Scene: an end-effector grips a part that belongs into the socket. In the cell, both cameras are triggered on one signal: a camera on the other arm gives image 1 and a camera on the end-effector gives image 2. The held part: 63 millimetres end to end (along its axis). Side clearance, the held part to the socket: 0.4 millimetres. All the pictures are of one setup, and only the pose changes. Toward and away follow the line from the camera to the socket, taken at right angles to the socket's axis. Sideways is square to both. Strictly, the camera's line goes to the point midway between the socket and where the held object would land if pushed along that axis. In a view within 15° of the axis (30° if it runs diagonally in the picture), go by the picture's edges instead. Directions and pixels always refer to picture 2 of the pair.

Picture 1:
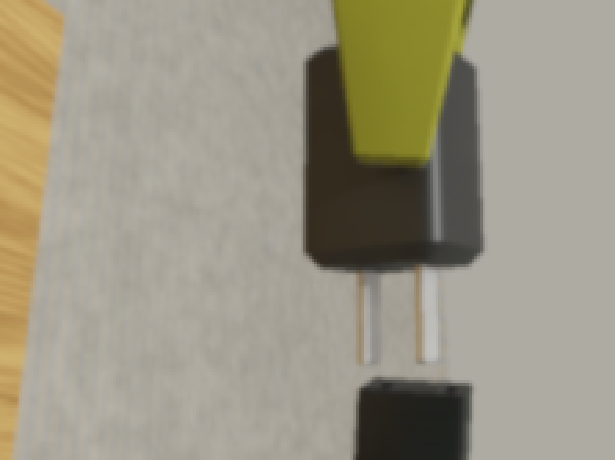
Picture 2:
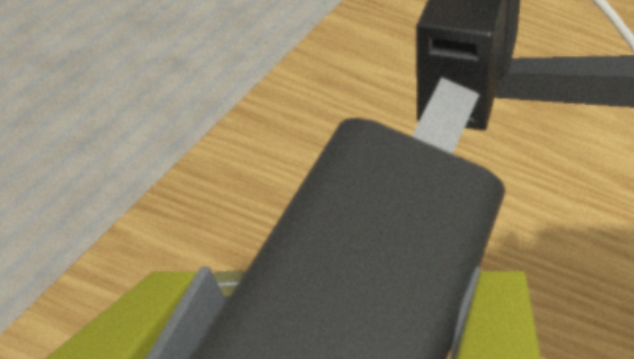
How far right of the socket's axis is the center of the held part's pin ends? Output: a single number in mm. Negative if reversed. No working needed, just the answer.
1.0
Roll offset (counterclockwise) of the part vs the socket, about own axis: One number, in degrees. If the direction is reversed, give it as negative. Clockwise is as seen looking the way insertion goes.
-16.6
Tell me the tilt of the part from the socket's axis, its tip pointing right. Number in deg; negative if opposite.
5.5
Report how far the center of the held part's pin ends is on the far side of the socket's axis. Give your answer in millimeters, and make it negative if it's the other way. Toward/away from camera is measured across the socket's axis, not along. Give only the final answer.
3.6
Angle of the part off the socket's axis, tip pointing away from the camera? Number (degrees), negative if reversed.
-6.9
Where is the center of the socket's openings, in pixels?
[452, 81]

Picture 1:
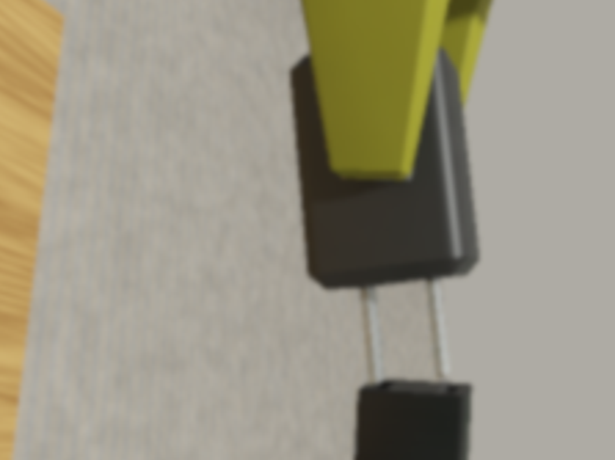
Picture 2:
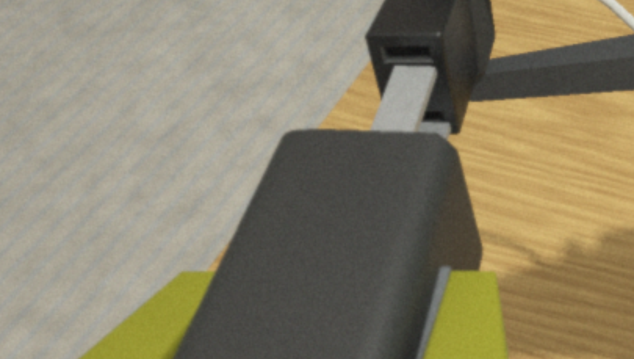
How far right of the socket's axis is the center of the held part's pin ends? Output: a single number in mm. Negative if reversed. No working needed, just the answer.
2.1
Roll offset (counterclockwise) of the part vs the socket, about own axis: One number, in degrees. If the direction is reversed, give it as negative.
-0.7
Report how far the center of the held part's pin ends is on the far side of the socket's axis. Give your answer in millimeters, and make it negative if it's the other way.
0.1
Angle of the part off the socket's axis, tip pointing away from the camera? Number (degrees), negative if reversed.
-9.8
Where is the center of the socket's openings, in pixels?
[414, 87]

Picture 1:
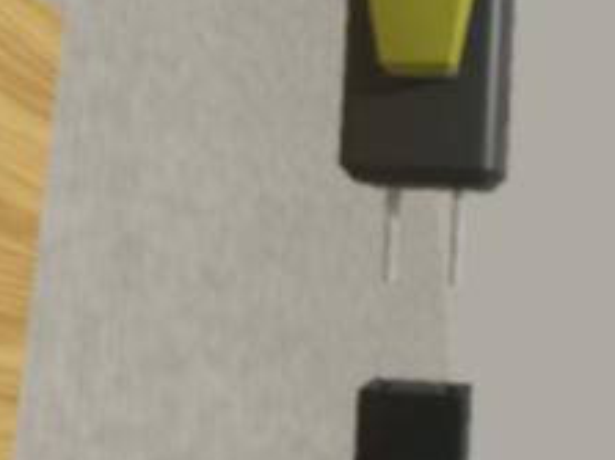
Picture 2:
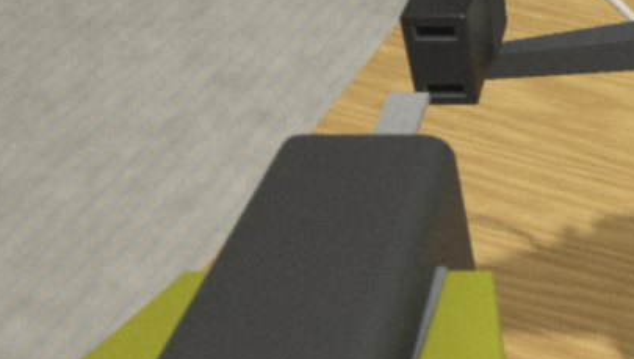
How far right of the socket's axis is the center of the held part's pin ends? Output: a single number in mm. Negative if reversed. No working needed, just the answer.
0.0
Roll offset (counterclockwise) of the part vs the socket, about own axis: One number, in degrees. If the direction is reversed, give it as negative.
0.0
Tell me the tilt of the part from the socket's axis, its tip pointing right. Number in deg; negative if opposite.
0.0
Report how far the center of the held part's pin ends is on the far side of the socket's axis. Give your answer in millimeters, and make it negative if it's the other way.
0.0
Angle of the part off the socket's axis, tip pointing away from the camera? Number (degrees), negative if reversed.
0.0
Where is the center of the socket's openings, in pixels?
[440, 62]

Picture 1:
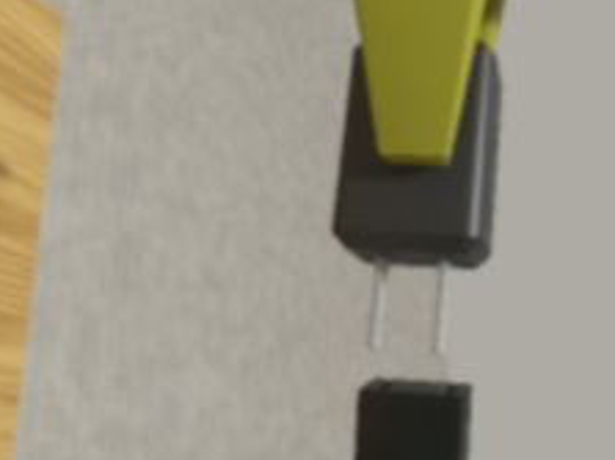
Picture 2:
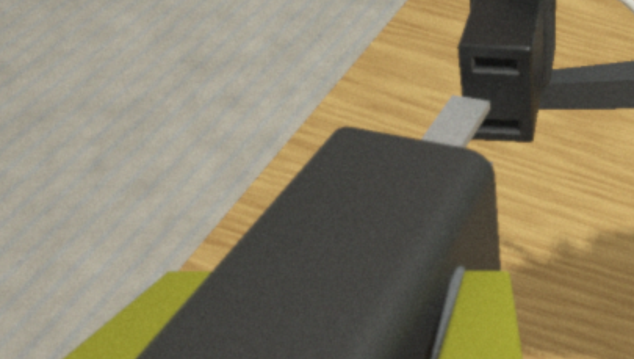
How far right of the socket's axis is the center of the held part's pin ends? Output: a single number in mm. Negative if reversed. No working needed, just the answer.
-2.2
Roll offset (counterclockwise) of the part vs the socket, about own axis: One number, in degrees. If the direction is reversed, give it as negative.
0.2
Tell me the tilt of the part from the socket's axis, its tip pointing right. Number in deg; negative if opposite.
11.6
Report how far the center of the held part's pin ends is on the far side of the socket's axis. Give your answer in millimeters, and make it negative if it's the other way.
3.9
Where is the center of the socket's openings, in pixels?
[497, 96]

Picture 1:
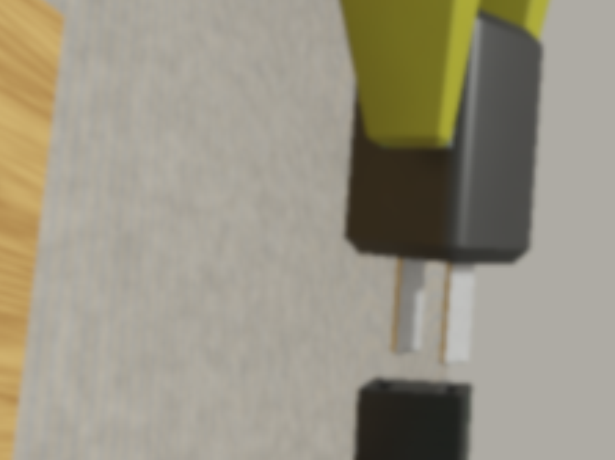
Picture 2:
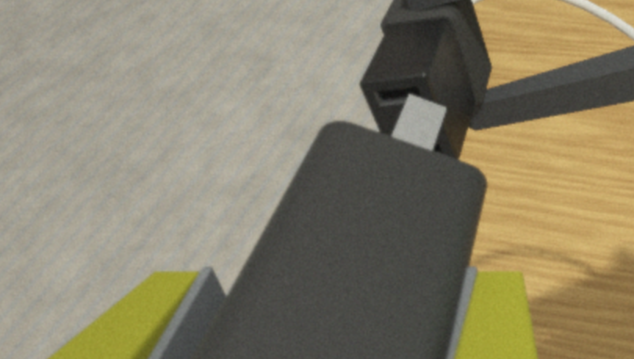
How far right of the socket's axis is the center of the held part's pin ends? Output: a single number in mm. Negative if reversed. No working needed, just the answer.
1.3
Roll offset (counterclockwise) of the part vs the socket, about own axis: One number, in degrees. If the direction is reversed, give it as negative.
-33.8
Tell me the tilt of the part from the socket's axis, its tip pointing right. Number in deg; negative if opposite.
0.4
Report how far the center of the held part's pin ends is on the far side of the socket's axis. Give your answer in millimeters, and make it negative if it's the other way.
-4.1
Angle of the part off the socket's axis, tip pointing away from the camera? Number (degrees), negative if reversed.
1.3
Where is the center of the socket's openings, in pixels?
[410, 125]

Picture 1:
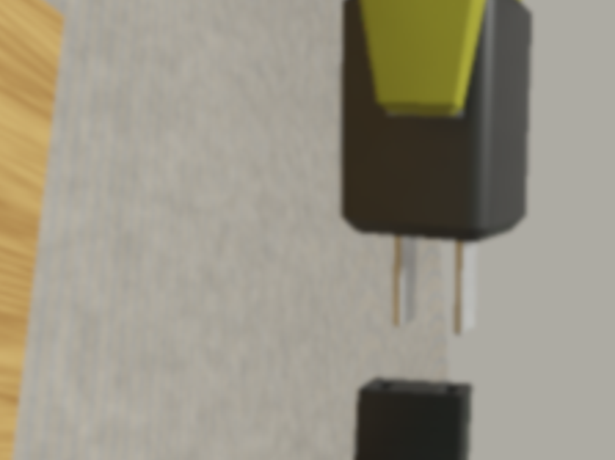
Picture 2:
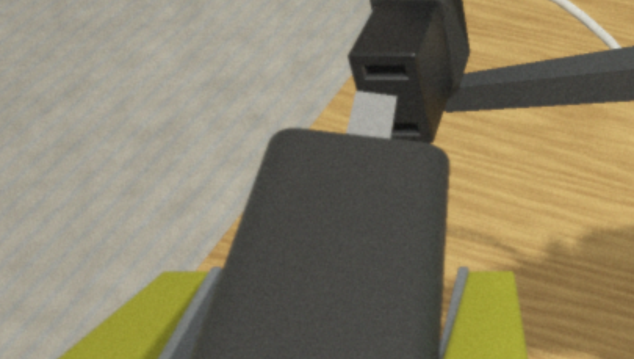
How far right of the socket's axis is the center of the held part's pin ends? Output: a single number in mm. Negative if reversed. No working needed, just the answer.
-1.2
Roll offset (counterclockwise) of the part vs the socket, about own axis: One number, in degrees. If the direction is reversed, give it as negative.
-15.6
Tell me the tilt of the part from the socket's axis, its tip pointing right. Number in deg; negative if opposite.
-7.6
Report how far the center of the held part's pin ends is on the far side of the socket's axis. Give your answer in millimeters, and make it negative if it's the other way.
-2.6
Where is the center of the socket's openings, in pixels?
[392, 101]
